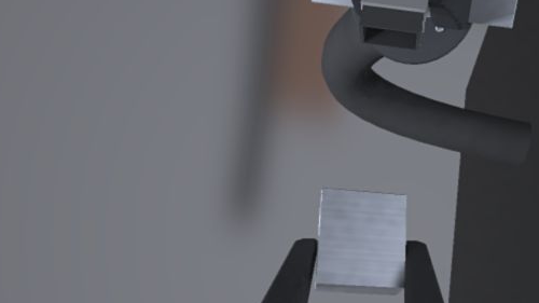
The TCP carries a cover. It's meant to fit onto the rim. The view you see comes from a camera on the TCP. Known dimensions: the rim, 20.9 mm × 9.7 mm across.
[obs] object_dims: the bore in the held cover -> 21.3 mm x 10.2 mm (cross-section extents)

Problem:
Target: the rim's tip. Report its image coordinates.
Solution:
[389, 38]
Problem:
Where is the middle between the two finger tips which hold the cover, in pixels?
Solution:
[361, 245]
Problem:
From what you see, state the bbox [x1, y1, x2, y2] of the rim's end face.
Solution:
[359, 24, 420, 50]
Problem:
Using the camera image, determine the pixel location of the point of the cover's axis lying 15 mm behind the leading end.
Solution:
[360, 245]
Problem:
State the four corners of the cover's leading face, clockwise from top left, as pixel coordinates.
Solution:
[322, 187], [406, 194], [397, 209], [320, 202]
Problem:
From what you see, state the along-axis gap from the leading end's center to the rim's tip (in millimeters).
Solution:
60.4 mm
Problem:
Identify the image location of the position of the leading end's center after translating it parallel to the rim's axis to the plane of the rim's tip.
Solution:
[389, 33]
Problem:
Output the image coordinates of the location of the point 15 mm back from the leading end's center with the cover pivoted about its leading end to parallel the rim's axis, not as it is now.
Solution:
[354, 245]
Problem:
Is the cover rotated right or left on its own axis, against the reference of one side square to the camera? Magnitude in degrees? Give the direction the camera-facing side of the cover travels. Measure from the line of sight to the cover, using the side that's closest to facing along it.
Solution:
right, 6°
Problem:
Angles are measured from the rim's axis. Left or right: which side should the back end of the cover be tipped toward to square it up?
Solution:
Left
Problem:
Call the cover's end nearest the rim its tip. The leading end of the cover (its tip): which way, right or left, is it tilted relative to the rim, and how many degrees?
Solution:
Left, 7°
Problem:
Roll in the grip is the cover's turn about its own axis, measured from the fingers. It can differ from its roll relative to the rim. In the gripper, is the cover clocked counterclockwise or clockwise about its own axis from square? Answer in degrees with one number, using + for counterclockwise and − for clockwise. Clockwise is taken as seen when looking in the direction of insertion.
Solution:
-10
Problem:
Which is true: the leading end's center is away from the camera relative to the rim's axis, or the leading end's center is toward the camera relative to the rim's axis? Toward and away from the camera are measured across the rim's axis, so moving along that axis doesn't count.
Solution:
toward
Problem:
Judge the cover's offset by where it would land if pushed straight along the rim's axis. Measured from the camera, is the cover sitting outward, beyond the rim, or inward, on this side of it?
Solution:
Inward
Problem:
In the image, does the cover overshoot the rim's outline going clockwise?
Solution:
Yes.
